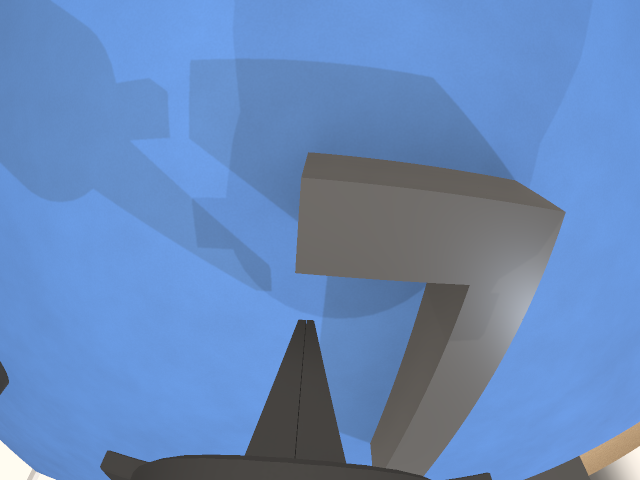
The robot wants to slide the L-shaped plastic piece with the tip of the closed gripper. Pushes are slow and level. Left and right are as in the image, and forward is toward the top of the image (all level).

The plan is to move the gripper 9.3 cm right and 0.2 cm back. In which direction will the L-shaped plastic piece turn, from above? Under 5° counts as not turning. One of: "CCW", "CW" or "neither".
CW

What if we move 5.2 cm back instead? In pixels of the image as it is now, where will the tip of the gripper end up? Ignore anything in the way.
(309, 412)
